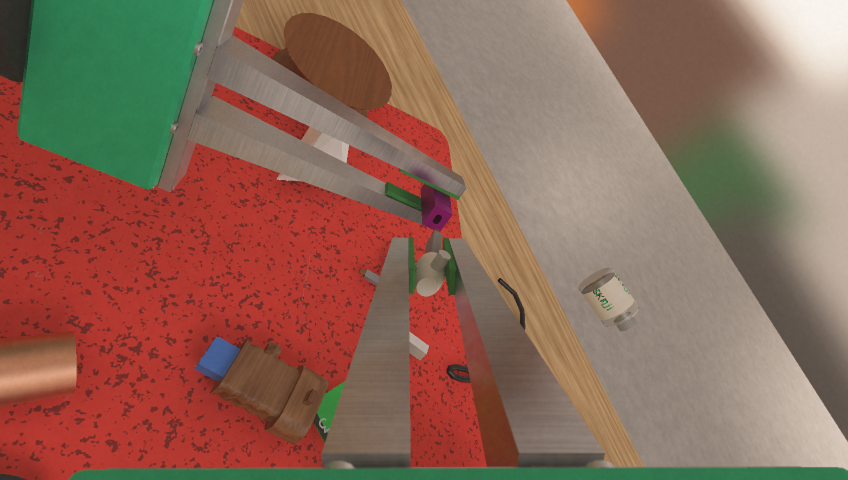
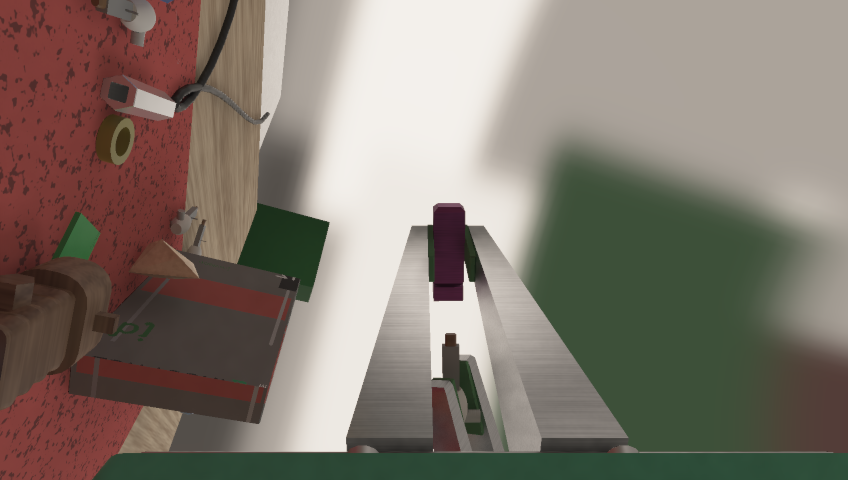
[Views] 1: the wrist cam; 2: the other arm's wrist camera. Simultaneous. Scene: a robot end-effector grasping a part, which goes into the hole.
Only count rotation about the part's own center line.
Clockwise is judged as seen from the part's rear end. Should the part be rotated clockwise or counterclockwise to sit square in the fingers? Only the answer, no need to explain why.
counterclockwise
